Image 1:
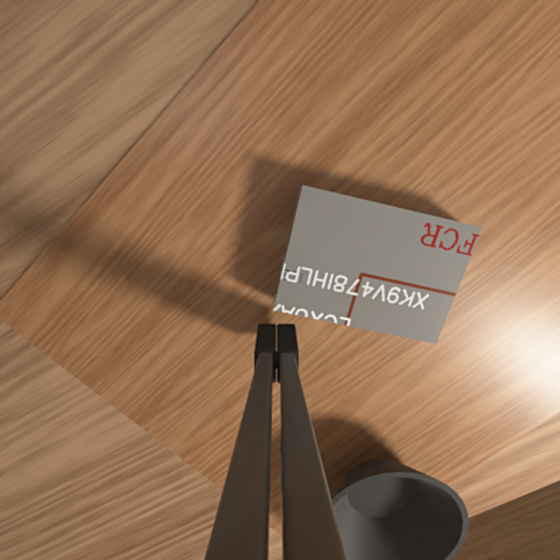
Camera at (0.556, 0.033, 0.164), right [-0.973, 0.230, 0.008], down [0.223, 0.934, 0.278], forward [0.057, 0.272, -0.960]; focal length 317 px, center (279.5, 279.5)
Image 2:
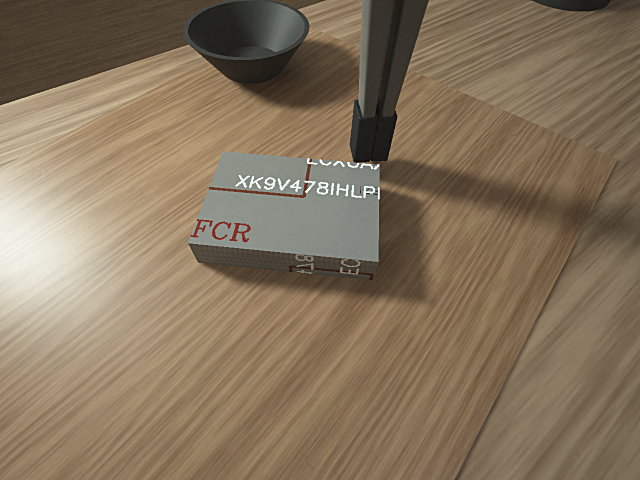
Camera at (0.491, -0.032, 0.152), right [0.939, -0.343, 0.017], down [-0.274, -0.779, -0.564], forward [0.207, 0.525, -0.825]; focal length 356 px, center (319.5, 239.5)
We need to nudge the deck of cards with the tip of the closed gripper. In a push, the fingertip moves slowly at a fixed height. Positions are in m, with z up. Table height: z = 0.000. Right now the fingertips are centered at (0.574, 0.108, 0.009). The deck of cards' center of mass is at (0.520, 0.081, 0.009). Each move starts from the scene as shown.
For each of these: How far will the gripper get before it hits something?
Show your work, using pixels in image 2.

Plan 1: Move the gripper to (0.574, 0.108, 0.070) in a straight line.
Path of the gripper's tip: (368, 152) to (385, 47)
Height above the table: 0.009 m to 0.070 m
Nothing is in the way.
Answer: All the way

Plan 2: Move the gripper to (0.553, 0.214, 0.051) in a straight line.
Path of the gripper's tip: (368, 152) to (277, 0)
Height above the table: 0.009 m to 0.051 m
Nothing is in the way.
Answer: All the way
